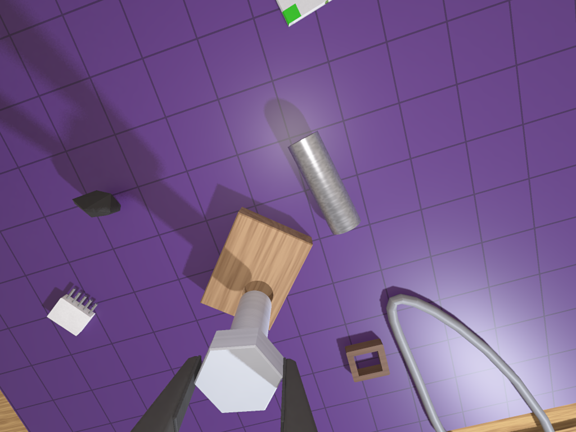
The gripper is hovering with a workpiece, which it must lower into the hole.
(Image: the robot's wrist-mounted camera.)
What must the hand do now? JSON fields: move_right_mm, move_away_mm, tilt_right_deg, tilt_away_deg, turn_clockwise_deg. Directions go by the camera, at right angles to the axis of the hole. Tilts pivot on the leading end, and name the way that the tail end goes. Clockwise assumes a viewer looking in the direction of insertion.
{"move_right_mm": 0.1, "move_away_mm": 0.0, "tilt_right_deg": 0, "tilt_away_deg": 0, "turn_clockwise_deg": 0}
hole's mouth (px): [257, 294]
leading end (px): [255, 305]
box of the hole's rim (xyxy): [242, 280, 273, 308]
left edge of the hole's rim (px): [242, 291]
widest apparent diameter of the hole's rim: 31 px
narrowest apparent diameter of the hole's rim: 28 px
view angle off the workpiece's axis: 32.0°
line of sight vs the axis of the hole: 30.1°
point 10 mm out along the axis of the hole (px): [255, 305]
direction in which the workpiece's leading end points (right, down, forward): [0.02, -0.25, 0.97]
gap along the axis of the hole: 9.9 mm
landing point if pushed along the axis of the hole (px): [257, 294]
